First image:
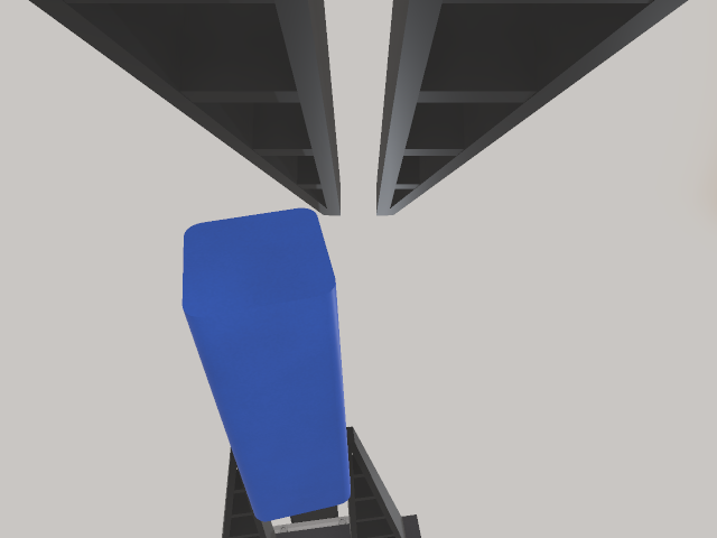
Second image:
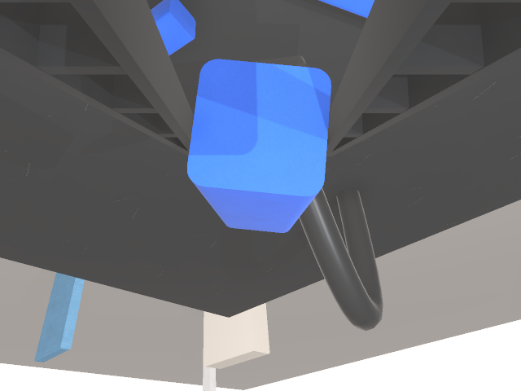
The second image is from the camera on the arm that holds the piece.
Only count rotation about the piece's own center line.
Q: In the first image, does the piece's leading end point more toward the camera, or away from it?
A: toward

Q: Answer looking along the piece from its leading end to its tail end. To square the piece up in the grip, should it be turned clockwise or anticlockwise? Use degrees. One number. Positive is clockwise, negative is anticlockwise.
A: 6

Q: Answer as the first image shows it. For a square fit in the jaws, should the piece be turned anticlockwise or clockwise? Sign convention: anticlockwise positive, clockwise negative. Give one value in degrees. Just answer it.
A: -6

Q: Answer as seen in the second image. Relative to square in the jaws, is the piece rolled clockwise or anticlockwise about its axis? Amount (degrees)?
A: clockwise, 6 degrees

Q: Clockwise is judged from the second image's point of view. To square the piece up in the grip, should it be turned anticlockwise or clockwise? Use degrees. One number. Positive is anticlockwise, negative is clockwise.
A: 6
